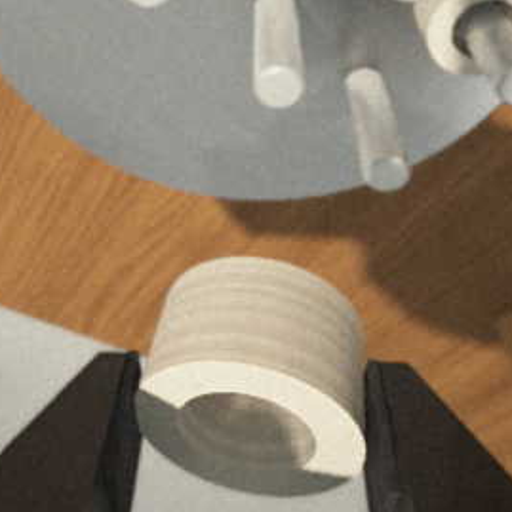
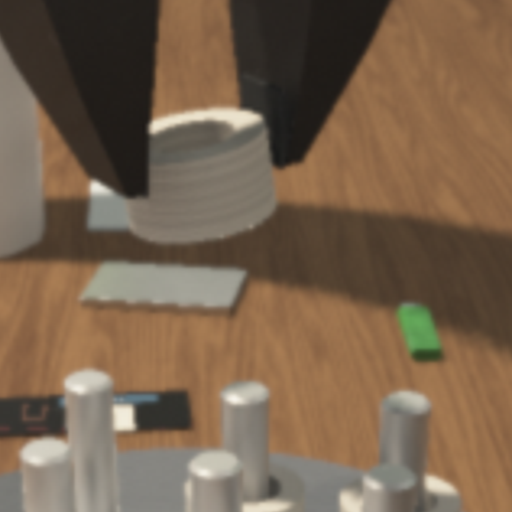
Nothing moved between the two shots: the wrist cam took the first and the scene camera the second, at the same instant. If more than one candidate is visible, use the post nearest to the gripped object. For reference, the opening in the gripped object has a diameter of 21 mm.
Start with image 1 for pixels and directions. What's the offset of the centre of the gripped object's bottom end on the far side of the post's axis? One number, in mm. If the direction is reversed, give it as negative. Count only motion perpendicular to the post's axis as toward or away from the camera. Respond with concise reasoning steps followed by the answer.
Image 1: leading end at (261, 325), post at (279, 90)
Image 2: leading end at (203, 214), post at (215, 461)
Let g be the gap along the axis, d the offset away from image 1's camera, and s the offset to the right in image 1
s ≈ -4.9 mm
In image 1 it looks 41.1 mm out along the axis: 0.58 g + 0.81 d + 0.02 s = 41.1
In image 2 it looks 56.6 mm out along the axis: 0.9 g - 0.36 d + 0.25 s = 56.6
Solving: g = 65.8 mm, d = 3.8 mm
Final answer: 3.8

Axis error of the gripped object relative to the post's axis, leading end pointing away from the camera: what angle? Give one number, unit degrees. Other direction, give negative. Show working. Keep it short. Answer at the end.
Leading end at (261, 325)
10 mm back along its center line: (253, 381)
If it were straight, that would be at (261, 384)
The difference has a component of 2.0 px toward the camera
At about 3.36 px/mm, that's 2.0 / 3.36 = 0.6 mm
Its back end leans asin(0.6 / 10) = 3° that way, so its leading end points away from the camera
Final answer: 3

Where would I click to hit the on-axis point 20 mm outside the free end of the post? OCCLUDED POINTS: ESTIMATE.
(281, 139)

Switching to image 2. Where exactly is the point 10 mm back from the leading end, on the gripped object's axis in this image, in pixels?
(196, 171)

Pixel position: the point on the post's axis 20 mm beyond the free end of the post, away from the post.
(214, 388)

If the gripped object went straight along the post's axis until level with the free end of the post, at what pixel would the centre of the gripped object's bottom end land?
(207, 471)

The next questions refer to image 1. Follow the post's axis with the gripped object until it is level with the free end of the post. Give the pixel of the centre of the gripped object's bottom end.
(261, 100)

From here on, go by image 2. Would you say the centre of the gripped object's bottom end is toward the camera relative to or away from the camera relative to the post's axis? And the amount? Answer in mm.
toward, 5.6 mm

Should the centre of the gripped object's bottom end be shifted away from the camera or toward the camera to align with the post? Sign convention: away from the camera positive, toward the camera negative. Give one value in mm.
5.6

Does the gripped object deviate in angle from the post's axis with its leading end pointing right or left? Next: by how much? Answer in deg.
right, 8°

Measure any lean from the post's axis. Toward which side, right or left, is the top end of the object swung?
left
